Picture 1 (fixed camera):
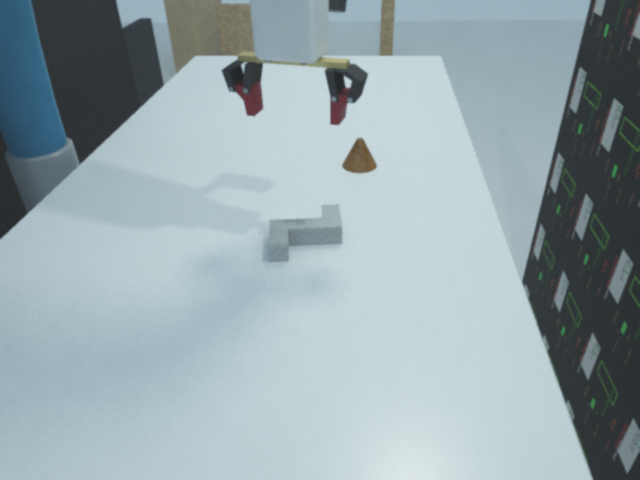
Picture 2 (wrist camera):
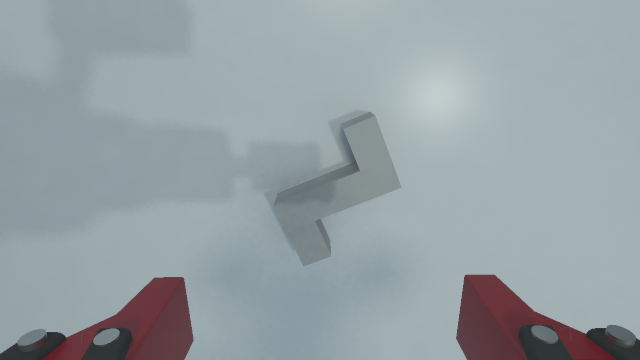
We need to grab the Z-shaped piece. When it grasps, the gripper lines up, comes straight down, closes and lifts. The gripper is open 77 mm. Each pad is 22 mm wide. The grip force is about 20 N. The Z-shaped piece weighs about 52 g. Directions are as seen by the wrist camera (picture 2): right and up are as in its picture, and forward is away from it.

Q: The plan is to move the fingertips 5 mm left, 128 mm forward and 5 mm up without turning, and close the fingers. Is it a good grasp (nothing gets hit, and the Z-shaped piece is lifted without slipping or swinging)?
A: Yes

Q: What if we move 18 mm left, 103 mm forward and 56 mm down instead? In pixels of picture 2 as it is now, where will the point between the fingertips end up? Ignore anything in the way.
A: (292, 338)

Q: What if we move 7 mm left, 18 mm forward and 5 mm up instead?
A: (304, 273)

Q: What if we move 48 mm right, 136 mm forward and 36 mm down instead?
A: (391, 286)

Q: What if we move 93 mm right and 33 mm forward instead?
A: (567, 276)
